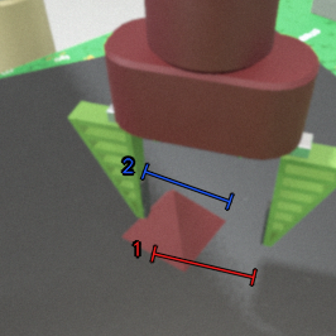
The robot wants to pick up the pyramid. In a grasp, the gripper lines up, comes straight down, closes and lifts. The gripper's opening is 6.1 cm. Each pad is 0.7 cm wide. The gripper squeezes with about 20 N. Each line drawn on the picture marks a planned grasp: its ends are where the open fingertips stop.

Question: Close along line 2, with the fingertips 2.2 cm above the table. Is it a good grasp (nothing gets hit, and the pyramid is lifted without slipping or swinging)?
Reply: No
